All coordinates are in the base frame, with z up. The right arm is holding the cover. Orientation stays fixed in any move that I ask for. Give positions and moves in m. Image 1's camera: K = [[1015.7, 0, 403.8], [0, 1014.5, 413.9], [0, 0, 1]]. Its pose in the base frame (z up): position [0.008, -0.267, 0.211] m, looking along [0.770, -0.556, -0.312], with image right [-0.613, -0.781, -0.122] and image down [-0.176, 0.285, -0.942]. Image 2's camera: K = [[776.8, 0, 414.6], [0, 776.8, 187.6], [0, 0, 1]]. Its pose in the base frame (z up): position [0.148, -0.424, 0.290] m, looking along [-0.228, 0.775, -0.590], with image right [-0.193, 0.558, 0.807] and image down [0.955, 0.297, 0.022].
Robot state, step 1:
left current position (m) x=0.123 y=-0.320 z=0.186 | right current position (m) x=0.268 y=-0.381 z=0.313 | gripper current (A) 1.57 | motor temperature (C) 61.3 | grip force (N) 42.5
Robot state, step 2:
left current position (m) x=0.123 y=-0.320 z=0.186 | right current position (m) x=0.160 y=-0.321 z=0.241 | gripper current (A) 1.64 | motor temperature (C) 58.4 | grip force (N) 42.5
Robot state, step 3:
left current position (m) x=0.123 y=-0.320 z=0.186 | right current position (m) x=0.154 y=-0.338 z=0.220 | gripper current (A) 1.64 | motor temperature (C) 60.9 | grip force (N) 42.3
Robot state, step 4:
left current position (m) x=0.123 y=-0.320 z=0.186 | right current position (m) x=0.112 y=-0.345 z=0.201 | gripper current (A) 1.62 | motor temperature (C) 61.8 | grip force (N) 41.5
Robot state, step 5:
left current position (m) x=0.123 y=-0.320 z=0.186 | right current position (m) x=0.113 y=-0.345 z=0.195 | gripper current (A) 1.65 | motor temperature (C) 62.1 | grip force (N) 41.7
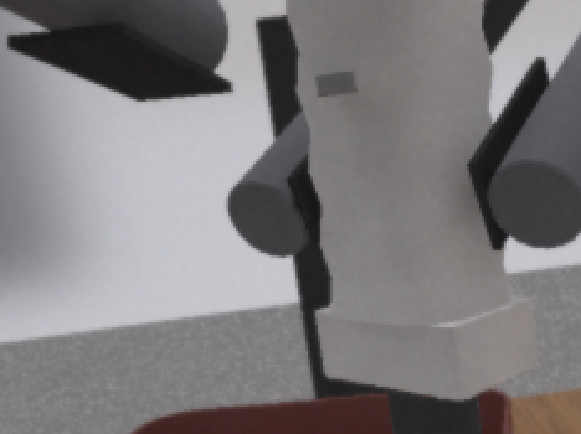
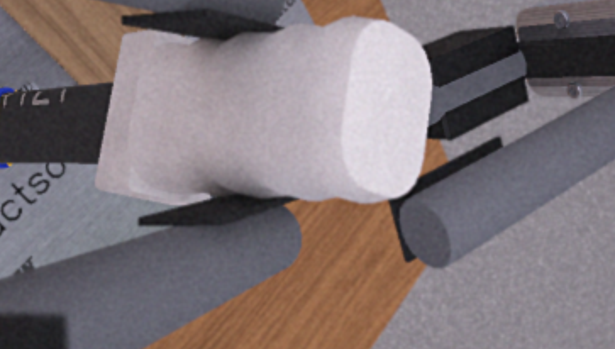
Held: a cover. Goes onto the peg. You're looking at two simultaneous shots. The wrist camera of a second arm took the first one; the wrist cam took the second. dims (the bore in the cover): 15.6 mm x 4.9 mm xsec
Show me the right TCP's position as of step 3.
x=0.154 y=-0.338 z=0.220
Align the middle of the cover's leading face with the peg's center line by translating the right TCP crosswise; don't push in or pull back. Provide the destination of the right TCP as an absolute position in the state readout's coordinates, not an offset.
x=0.113 y=-0.345 z=0.195
